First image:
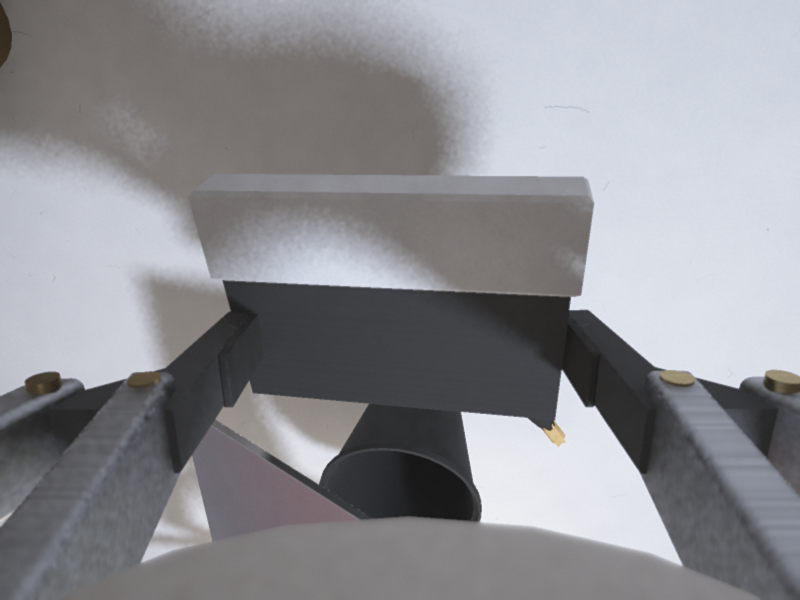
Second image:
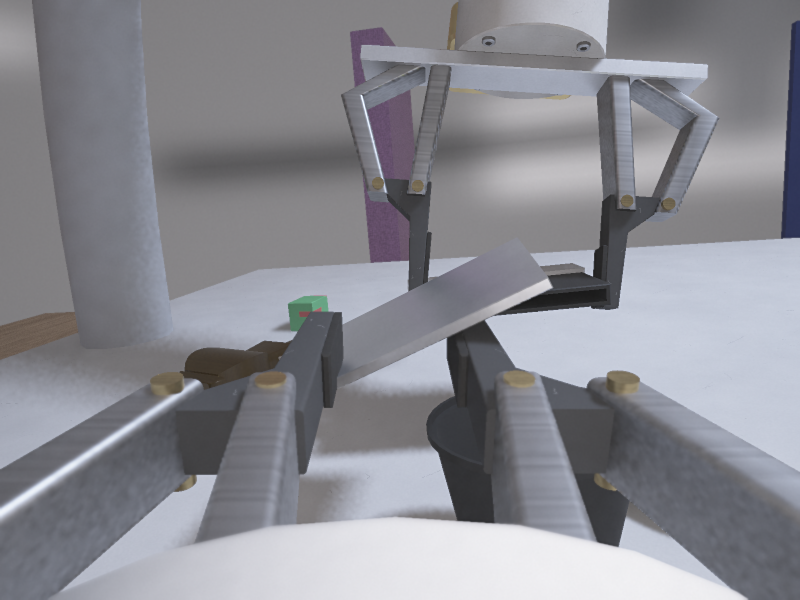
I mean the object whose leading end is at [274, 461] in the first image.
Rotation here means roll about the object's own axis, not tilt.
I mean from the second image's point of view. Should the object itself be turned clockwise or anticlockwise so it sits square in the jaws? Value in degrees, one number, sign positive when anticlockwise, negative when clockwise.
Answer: -28
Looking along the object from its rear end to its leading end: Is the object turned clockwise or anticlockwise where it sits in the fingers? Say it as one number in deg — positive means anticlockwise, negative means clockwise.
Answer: +28
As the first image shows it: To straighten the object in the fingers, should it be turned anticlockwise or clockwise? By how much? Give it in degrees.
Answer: 28 degrees anticlockwise
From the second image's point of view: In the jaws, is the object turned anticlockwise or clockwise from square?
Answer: anticlockwise
